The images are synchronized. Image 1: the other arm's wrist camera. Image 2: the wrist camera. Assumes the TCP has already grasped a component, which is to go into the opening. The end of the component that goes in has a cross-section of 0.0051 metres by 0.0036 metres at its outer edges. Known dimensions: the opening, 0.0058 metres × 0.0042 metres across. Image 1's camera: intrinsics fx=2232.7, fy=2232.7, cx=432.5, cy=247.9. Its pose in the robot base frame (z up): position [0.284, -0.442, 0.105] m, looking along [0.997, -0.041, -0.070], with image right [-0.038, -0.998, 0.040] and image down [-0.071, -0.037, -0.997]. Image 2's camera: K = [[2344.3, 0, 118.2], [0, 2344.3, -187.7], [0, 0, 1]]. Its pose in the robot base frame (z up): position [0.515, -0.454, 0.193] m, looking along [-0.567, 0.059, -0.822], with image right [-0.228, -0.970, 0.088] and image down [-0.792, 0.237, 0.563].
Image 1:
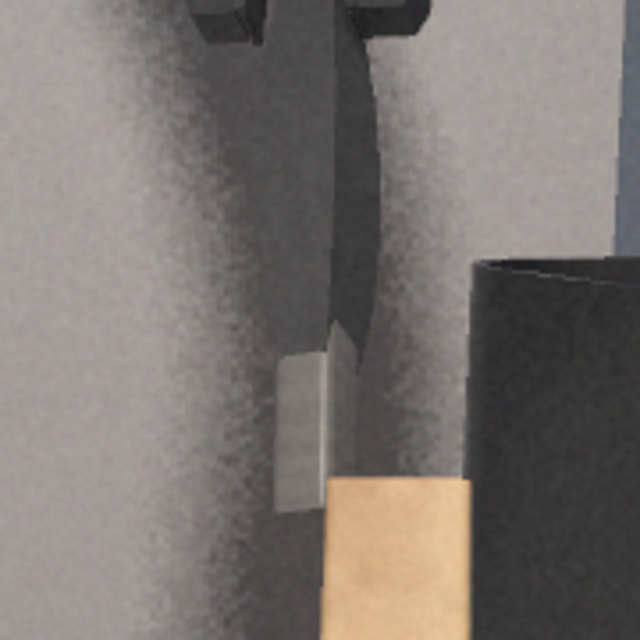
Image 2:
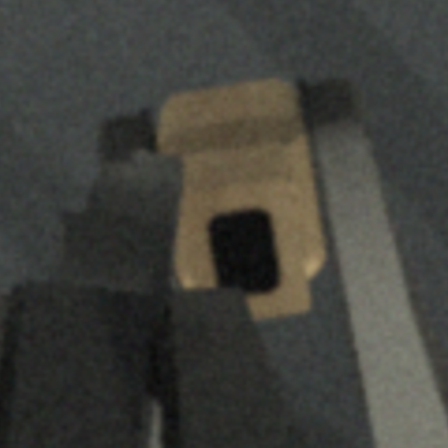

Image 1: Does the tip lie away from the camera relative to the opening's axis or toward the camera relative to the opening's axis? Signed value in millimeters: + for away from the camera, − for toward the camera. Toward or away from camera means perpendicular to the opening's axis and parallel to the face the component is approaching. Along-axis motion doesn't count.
5.4
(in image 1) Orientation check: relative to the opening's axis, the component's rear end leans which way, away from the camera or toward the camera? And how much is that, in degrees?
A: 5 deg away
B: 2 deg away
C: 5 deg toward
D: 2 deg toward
A
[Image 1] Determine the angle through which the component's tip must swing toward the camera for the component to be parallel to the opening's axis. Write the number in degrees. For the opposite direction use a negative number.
-5
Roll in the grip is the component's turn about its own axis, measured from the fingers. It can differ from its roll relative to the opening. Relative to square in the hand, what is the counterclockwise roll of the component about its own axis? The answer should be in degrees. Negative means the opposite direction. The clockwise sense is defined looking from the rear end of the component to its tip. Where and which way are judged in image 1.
-8
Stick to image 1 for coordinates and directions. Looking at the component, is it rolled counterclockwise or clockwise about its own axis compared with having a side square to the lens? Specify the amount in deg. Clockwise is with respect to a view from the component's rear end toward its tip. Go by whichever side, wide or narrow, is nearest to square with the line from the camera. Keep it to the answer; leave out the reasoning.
clockwise, 20 deg
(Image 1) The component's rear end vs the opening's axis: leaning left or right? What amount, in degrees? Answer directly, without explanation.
left, 1 deg
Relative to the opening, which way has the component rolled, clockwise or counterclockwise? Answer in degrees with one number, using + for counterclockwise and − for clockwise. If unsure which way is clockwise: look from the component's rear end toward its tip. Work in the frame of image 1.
-15
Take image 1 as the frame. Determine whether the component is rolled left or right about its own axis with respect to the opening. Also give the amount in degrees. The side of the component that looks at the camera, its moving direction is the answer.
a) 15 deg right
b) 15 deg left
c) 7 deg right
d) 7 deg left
b
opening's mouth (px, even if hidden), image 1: (401, 506)
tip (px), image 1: (314, 527)
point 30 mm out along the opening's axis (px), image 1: (412, 24)
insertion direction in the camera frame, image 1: [-0.02, 0.91, -0.42]
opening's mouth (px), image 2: (244, 253)
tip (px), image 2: (155, 191)
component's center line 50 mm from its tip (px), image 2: (83, 402)
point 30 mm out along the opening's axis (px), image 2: (255, 421)
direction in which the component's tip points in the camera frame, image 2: [0.08, -0.02, 1.00]
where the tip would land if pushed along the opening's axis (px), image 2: (155, 190)
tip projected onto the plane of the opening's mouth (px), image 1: (314, 534)
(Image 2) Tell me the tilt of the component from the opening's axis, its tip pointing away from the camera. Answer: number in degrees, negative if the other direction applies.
5
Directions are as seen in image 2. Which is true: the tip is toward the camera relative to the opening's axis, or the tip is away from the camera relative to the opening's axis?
toward
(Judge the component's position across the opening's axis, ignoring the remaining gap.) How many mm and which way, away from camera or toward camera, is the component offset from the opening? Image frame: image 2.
4.2 mm toward the camera.
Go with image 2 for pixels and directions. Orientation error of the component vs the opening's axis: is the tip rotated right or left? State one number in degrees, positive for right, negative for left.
3
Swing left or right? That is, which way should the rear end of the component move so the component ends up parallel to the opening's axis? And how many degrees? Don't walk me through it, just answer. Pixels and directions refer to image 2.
right, 3 deg
